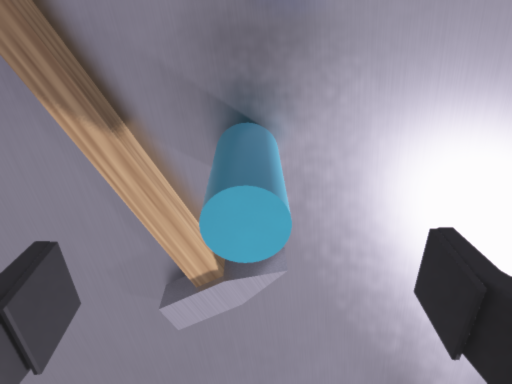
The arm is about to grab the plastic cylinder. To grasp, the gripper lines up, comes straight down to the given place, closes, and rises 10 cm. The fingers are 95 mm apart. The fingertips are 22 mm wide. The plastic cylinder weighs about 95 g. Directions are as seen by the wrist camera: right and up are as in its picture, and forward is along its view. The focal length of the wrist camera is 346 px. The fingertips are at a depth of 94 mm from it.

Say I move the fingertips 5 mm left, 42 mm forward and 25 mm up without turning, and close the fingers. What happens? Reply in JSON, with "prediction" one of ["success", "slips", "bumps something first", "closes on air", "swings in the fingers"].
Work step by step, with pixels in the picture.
Open fingertips: [114, 186] and [355, 177]
Their height above the table: 86 mm
Way in: clear.
Between the pads: nothing. They close 2 mm short of it.
Answer: {"prediction": "closes on air"}

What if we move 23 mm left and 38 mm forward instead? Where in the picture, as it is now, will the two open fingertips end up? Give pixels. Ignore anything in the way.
[63, 250] and [311, 241]

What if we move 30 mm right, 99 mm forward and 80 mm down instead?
[220, 374] and [390, 368]

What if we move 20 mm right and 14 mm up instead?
[143, 220] and [492, 207]

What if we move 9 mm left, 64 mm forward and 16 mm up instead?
[126, 204] and [334, 197]
